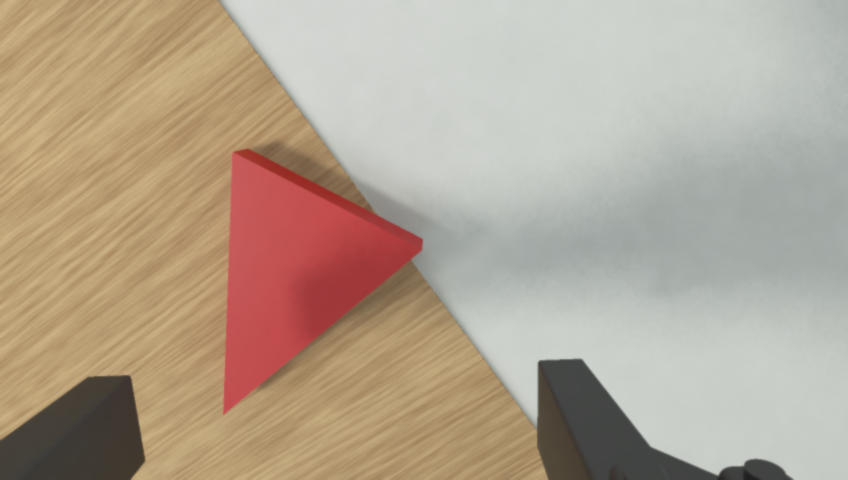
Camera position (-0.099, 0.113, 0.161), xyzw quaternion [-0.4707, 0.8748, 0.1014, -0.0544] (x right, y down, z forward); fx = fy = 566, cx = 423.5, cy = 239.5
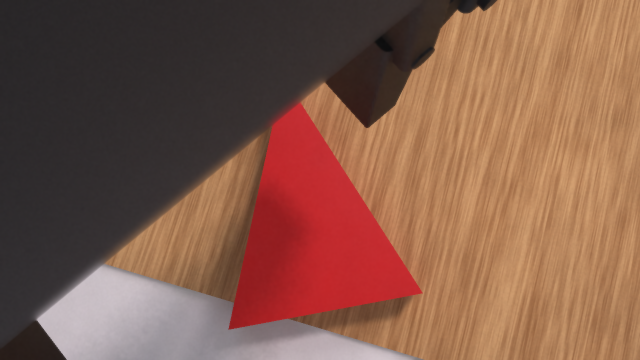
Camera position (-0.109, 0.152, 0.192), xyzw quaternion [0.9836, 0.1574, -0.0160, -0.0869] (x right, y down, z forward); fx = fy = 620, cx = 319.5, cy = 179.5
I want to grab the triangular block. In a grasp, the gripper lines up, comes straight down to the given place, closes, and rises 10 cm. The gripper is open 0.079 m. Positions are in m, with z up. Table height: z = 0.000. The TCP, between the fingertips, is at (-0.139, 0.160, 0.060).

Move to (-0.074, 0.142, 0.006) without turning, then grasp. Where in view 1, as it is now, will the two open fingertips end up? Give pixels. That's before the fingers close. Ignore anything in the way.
(132, 93) and (428, 81)

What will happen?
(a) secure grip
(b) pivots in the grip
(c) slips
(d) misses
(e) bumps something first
d
